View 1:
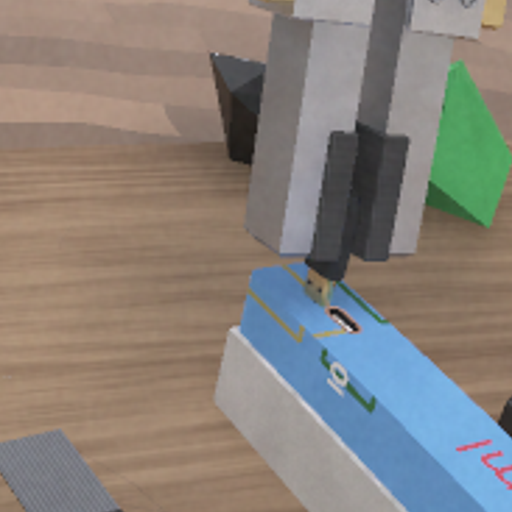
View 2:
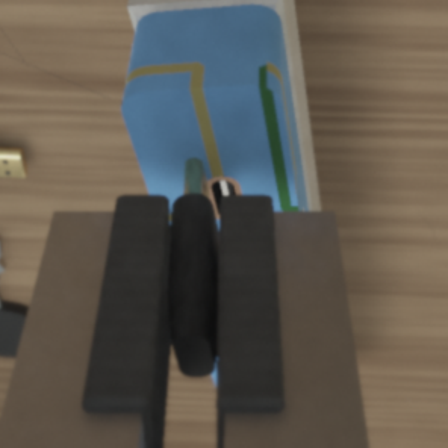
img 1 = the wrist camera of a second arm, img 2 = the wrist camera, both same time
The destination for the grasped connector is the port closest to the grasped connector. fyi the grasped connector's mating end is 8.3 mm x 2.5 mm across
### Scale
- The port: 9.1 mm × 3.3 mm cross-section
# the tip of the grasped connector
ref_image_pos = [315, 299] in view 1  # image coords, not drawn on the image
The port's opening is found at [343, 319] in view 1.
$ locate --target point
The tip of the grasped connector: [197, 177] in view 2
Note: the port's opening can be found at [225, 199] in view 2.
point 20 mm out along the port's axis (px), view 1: [366, 238]
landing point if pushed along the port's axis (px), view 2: [197, 170]
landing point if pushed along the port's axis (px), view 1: [314, 304]
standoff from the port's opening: 1.2 mm

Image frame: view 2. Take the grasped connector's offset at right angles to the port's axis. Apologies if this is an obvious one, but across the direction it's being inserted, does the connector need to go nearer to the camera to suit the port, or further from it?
further

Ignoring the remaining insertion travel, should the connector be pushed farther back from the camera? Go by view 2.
Yes.
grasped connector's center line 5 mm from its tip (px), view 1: [321, 278]

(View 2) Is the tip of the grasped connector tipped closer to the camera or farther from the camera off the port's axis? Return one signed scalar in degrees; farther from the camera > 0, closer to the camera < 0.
5

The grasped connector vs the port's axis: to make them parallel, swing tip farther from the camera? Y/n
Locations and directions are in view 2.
no

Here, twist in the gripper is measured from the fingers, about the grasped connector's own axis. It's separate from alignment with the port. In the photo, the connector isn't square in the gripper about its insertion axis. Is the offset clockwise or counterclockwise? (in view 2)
Counterclockwise
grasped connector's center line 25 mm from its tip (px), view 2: [194, 350]
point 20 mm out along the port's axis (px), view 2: [218, 336]

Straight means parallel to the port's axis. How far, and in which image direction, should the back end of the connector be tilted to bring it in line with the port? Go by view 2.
3° to the left

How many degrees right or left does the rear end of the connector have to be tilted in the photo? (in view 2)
3° left.
